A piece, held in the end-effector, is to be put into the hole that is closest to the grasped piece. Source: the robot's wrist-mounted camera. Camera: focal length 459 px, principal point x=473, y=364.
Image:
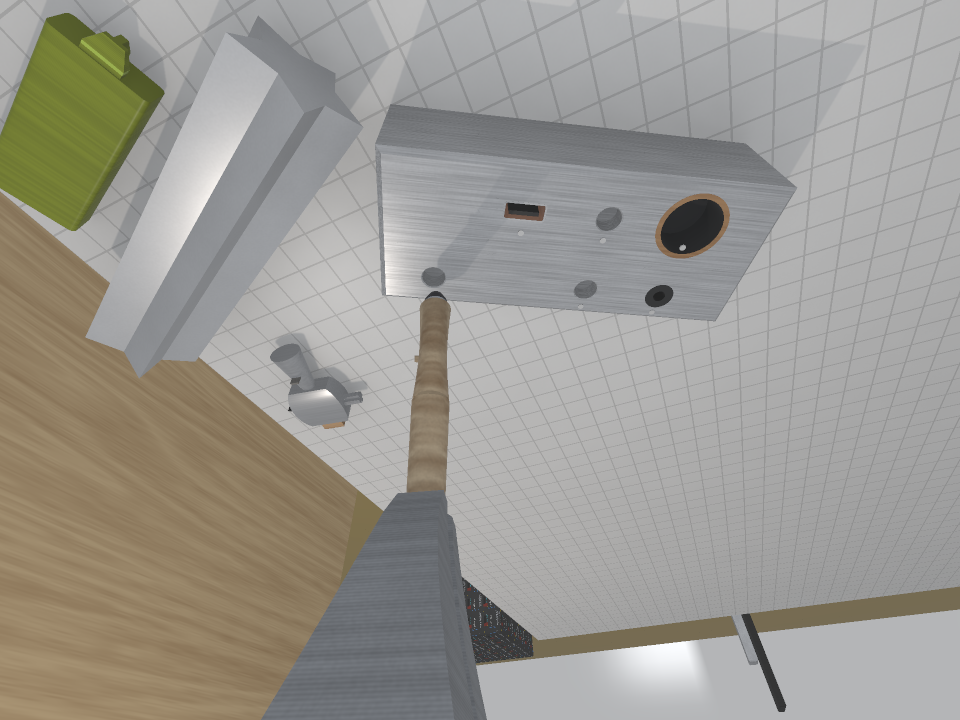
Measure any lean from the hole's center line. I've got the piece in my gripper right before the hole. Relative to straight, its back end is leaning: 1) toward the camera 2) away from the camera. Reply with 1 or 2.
2
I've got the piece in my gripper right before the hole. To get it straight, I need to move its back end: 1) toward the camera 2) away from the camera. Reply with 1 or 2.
1
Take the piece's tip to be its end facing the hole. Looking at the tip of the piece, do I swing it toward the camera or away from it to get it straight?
Away
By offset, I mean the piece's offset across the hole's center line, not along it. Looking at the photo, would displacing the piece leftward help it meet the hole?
Yes
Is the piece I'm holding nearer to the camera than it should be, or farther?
It's farther than it should be.
